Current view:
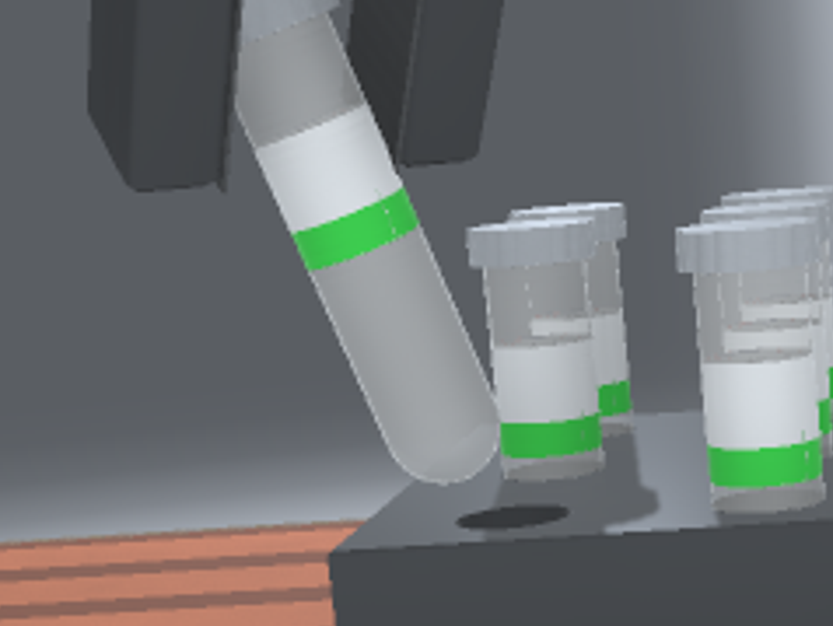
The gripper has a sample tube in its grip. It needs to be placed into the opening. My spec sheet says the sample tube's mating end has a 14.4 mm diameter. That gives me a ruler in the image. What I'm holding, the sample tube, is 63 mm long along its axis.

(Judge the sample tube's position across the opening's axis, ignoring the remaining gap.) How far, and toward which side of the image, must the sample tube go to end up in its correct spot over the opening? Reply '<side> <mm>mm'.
right 5.4mm

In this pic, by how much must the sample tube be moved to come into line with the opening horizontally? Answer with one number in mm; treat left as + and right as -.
-5.4 mm

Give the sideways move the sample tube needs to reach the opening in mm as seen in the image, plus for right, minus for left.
+5.4 mm

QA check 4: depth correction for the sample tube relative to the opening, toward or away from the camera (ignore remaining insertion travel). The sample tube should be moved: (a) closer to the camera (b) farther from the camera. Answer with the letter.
b

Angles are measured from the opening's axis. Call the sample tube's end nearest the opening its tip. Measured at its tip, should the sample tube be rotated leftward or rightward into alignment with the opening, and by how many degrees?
Leftward, 17°

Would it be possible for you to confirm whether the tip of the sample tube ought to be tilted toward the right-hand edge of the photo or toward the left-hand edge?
It ought to be tilted toward the left-hand edge.

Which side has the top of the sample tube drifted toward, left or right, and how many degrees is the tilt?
Left, 17°

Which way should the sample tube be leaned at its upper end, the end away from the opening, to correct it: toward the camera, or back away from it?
Back away from it
